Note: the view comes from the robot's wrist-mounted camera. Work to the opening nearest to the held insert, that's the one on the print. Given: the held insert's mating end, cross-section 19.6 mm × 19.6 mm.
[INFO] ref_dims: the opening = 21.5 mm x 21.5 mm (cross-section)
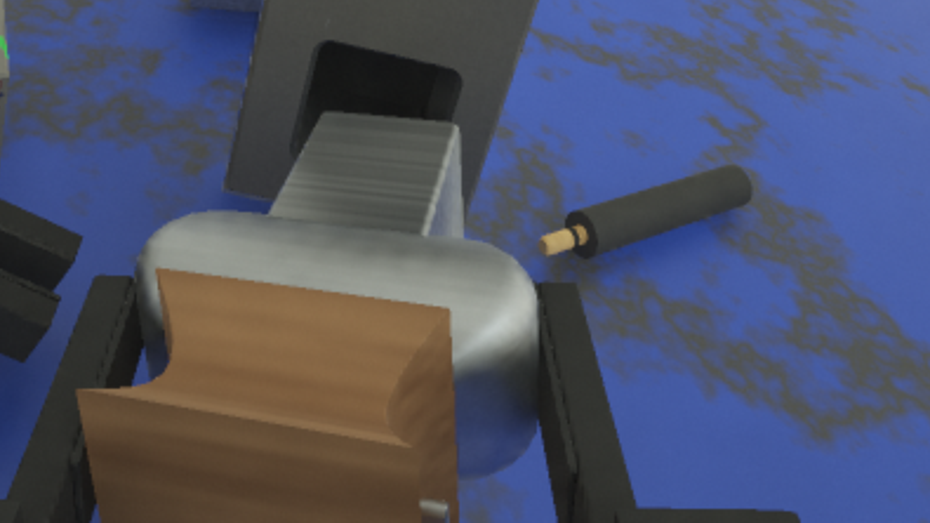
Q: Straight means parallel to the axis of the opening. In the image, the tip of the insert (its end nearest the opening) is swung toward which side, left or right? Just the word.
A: right
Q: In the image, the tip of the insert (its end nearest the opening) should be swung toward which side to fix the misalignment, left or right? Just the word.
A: left
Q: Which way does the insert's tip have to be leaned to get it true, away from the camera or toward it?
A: Toward
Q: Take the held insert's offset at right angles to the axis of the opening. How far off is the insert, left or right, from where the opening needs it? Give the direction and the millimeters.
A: 4 mm right
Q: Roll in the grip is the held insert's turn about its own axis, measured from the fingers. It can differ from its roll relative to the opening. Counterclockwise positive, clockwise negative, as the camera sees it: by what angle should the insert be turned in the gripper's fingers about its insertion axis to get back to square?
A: -5°
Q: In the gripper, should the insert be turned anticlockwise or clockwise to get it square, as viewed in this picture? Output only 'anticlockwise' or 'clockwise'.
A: clockwise
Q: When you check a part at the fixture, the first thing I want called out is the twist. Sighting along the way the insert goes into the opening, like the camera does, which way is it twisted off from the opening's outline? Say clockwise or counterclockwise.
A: counterclockwise
